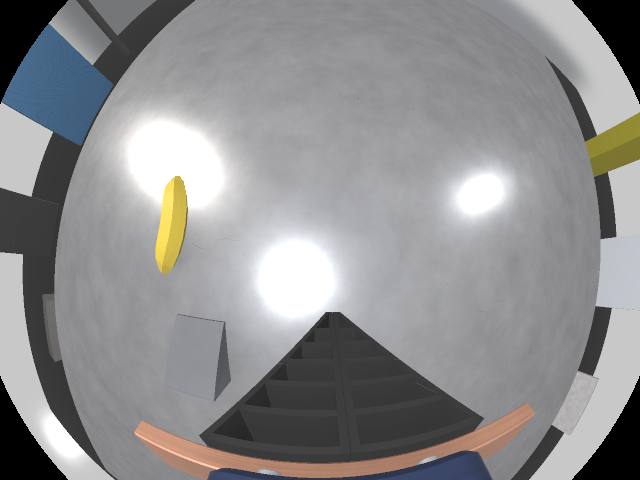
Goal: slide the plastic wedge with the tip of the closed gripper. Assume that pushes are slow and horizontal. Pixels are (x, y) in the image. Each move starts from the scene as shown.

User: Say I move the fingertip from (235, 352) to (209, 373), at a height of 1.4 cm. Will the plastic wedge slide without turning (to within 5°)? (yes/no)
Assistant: no

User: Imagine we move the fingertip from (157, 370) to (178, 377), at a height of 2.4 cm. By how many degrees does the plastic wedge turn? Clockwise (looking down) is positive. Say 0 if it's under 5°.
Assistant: -15

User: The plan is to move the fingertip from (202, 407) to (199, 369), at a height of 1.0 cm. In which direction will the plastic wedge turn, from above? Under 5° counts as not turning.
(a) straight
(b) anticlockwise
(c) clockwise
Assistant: a
